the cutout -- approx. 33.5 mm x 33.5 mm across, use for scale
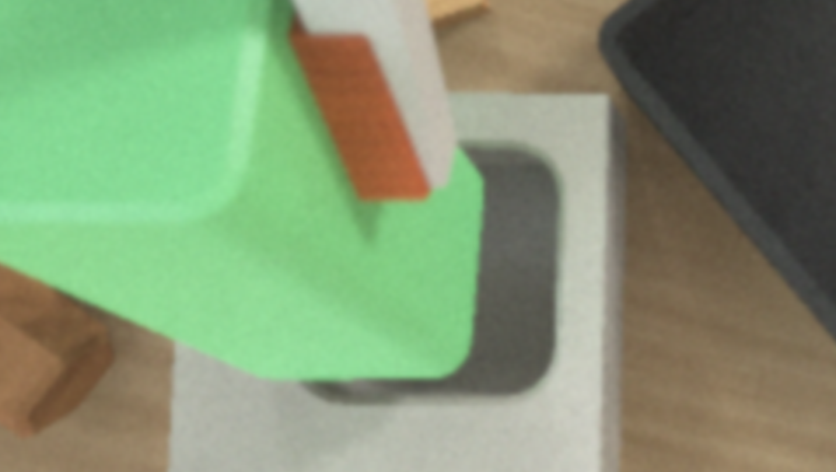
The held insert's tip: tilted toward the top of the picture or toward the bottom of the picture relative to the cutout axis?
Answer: Down
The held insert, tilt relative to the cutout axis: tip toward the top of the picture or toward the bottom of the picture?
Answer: Down
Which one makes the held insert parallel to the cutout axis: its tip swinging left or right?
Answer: Left
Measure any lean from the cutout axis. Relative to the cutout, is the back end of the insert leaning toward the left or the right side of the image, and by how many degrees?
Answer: Toward the left side, 3 degrees
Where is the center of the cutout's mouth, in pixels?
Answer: (428, 270)
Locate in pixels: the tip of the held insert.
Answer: (366, 268)
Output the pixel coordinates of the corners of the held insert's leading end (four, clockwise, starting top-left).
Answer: (274, 170), (478, 170), (461, 370), (248, 371)
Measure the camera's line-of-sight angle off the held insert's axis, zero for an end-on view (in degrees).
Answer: 24
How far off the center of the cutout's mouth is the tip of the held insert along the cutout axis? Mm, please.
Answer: Can't tell exactly from nearly end-on: about 0 to 17 mm. A look from the side would help.
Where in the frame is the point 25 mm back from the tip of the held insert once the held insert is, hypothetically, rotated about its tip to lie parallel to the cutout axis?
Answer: (302, 259)
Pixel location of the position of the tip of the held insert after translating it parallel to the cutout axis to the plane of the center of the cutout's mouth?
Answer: (374, 269)
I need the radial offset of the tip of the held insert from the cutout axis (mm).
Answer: 7.2
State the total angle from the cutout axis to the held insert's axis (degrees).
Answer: 13
